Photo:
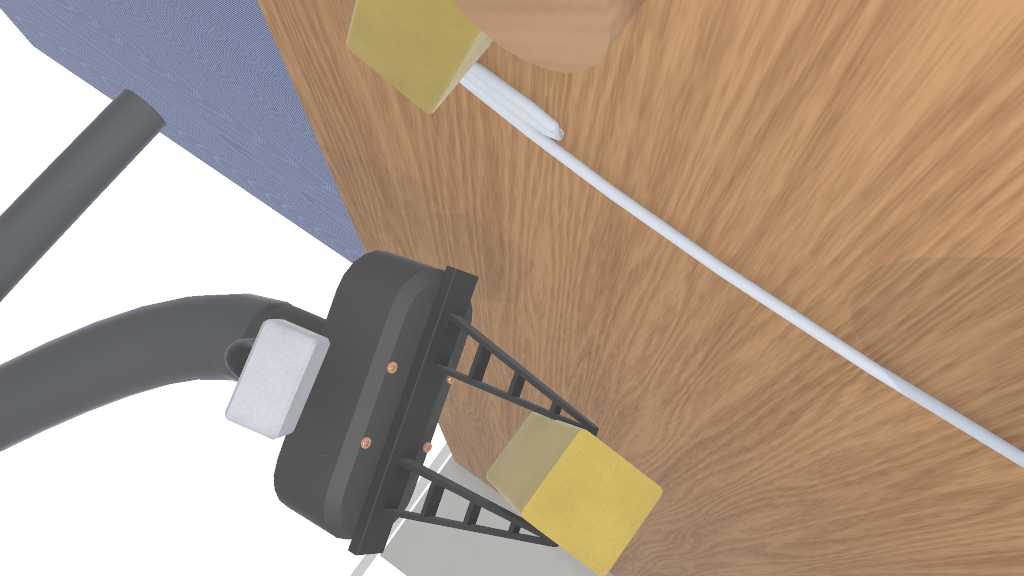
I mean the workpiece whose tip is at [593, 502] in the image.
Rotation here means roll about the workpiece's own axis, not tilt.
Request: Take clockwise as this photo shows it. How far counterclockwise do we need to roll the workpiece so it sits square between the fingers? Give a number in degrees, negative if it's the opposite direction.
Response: 19

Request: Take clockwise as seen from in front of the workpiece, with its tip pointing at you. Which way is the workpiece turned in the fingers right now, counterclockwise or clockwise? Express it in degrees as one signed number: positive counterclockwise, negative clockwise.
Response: -19

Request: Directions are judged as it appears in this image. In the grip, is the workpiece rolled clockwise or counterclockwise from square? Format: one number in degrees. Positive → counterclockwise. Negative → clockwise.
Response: -19

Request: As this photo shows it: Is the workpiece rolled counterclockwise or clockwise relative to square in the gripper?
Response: clockwise
